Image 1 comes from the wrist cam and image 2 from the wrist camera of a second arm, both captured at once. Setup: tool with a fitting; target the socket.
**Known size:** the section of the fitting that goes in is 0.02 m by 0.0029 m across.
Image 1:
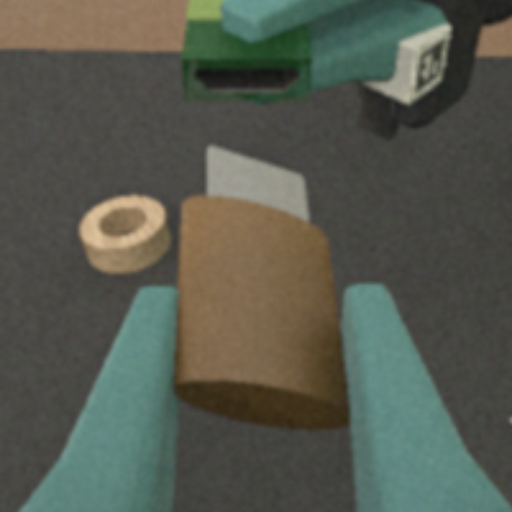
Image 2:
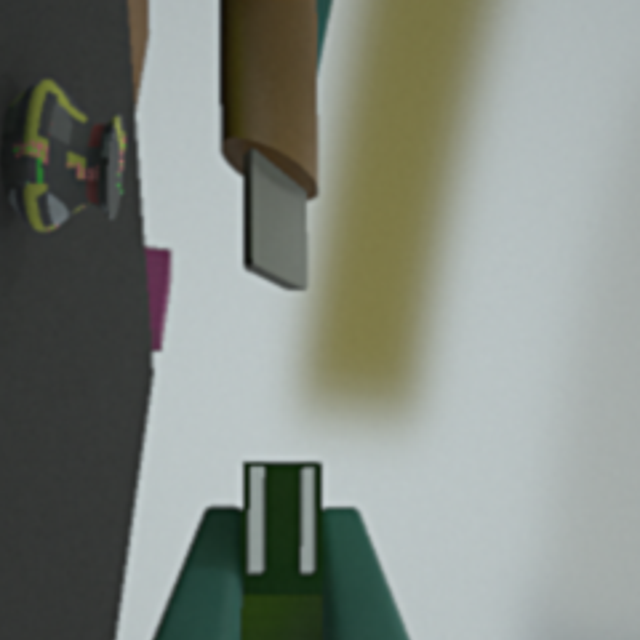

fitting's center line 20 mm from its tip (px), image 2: [272, 149]
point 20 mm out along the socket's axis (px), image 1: [246, 135]
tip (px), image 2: [274, 279]
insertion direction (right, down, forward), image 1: [-0.03, -0.69, 0.72]
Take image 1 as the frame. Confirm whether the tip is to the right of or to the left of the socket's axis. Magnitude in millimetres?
right, 2 mm
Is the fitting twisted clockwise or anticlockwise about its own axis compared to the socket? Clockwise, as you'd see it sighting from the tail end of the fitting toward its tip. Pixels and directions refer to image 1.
clockwise
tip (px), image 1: [254, 165]
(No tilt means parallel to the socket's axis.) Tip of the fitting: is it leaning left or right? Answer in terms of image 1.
Left.
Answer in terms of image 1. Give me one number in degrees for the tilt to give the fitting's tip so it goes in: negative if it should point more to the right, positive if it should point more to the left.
-2.0°
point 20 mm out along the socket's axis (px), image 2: [283, 332]
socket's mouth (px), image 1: [247, 80]
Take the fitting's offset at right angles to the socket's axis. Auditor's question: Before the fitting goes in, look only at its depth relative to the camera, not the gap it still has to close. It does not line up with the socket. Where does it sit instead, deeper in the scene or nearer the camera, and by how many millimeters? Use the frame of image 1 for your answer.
Deeper in the scene, 1 mm
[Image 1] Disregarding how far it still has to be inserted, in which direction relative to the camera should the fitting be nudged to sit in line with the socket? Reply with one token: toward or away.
toward
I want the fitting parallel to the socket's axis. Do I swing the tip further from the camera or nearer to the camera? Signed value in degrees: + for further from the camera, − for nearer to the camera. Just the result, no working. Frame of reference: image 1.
1.1
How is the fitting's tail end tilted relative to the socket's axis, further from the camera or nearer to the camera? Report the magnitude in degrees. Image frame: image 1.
further, 1.1°
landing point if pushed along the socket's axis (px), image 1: [254, 86]
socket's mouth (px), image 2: [282, 464]
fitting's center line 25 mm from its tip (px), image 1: [259, 261]
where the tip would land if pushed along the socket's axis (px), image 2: [272, 464]
